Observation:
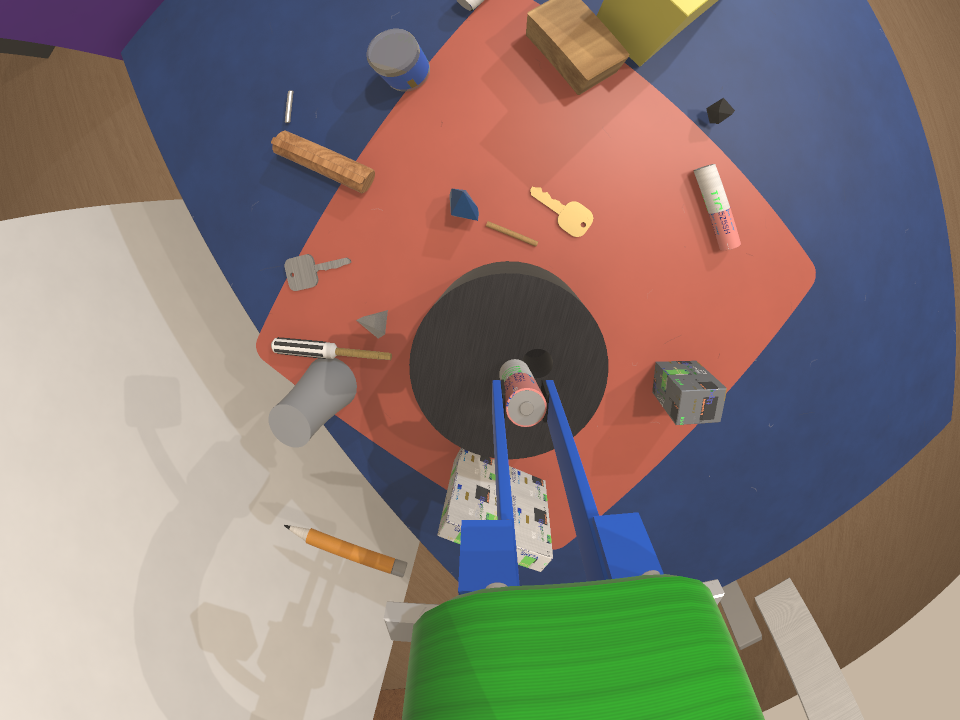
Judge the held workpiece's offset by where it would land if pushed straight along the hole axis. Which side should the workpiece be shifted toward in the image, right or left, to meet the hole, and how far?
Right, 14.4 mm
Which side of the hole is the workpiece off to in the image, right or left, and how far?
Left, 14.4 mm
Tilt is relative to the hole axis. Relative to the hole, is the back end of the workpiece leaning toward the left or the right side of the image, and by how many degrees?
Toward the right side, 5 degrees
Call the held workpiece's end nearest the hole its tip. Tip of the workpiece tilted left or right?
Left
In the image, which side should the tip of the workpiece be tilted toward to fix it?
Right
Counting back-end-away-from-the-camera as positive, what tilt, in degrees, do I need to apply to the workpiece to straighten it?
8 degrees
